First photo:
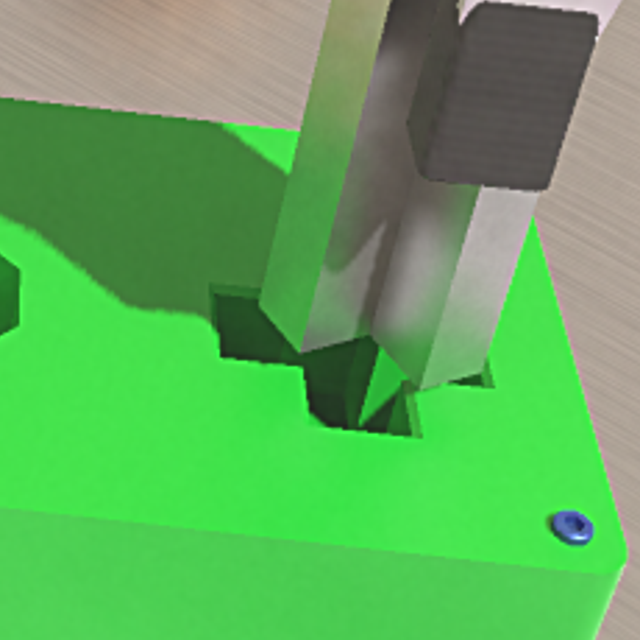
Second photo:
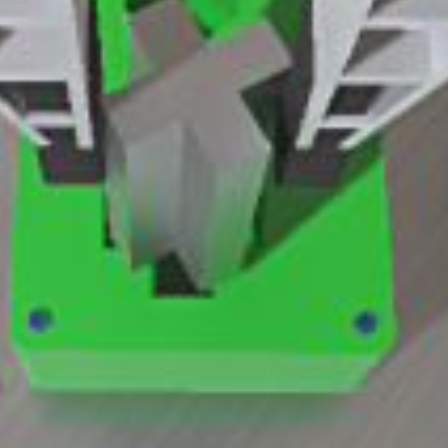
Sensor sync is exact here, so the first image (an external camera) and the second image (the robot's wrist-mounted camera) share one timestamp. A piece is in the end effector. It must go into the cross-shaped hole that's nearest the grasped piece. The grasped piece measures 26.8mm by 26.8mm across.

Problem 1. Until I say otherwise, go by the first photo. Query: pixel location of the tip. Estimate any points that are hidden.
(378, 302)
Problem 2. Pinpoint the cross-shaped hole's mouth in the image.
(348, 334)
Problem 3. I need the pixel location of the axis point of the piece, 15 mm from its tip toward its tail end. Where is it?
(408, 196)
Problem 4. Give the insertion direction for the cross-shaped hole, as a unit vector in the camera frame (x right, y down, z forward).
[-0.10, 0.82, 0.56]
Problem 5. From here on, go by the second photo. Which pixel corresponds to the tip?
(184, 220)
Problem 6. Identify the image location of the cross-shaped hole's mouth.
(183, 217)
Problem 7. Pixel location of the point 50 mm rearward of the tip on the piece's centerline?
(193, 111)
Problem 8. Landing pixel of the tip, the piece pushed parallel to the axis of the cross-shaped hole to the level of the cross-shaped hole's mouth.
(183, 229)
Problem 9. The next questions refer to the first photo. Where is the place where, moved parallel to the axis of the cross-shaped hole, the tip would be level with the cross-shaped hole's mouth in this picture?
(369, 337)
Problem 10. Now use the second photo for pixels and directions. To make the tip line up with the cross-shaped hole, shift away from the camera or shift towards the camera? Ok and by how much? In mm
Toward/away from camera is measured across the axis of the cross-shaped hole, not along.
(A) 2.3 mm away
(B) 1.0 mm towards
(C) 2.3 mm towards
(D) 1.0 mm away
A
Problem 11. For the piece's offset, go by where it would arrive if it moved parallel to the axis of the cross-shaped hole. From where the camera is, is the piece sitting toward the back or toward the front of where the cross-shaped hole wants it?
front
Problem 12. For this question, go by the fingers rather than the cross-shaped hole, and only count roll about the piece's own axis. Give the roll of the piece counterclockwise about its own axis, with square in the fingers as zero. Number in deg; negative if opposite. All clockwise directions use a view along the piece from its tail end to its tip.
28.5
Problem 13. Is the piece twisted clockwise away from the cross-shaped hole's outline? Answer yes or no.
No
